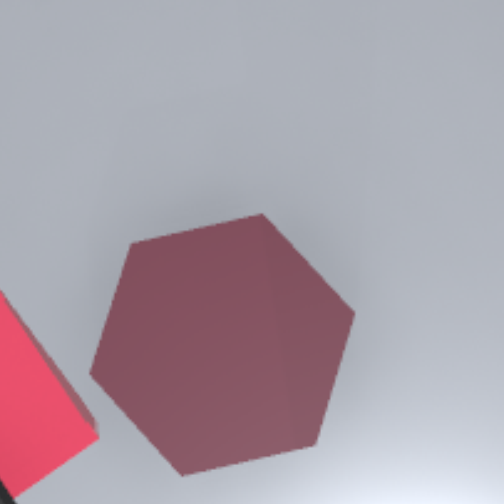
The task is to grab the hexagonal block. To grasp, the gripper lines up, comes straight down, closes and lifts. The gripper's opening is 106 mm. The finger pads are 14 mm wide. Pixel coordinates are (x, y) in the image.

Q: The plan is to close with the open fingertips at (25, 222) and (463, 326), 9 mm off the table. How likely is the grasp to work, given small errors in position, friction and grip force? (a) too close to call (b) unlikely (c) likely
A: c
